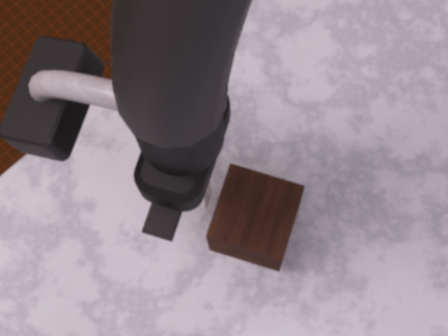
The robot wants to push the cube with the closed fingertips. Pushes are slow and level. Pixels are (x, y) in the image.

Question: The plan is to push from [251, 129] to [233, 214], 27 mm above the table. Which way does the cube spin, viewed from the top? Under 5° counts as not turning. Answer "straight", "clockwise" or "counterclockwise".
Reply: counterclockwise
